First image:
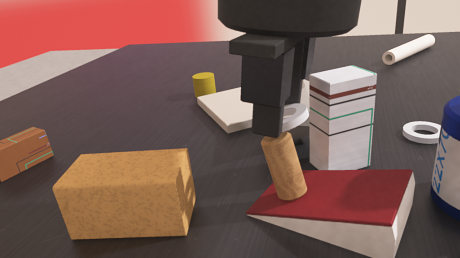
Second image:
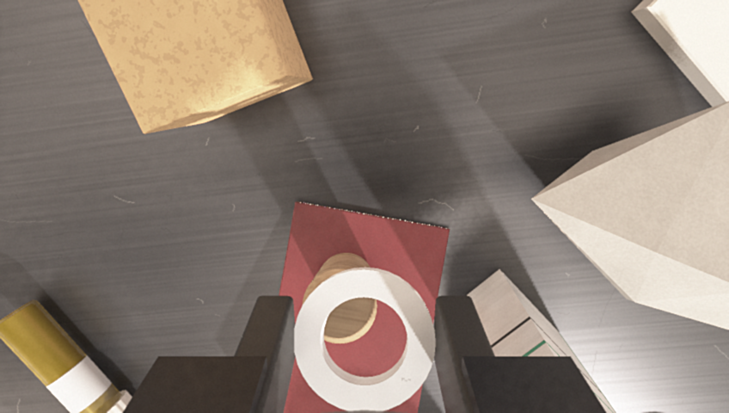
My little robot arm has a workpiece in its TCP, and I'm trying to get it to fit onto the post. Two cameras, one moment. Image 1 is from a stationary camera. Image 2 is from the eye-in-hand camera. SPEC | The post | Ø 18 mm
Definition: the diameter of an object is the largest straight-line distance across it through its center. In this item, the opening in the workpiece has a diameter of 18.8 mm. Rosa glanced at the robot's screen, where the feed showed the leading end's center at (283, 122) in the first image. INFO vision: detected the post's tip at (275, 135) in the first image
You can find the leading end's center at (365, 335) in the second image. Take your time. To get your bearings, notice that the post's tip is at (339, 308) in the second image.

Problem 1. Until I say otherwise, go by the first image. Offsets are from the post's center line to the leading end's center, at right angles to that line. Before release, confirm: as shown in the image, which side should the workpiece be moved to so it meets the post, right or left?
Left

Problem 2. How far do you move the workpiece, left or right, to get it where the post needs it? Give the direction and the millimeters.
7 mm left

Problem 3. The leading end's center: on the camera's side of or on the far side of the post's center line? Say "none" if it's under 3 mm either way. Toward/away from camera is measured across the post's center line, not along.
Far side

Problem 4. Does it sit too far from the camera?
Yes.

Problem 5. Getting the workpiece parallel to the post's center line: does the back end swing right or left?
Right

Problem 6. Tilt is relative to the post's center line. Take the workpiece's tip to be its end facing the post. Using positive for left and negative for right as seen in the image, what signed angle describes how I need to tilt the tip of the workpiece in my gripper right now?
2.6°
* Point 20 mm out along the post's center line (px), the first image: (265, 103)
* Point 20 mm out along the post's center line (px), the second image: (333, 333)
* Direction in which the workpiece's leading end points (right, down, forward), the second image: [0.06, 0.02, 1.00]
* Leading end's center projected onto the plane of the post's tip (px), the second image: (365, 328)
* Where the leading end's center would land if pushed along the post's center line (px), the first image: (285, 130)
